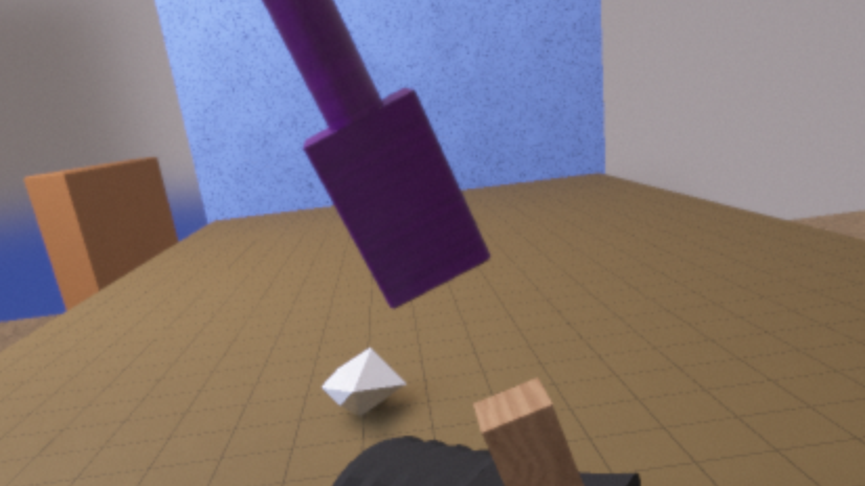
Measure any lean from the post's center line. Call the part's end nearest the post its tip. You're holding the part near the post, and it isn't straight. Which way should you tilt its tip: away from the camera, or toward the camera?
toward
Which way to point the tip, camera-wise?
Toward the camera.
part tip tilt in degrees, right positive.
3
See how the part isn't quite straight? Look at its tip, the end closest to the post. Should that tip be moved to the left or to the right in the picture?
Left
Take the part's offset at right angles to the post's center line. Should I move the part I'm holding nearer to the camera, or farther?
I should move it farther.
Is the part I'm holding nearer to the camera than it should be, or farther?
It's nearer than it should be.
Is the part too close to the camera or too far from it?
Too close
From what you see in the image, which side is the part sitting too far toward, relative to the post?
The left
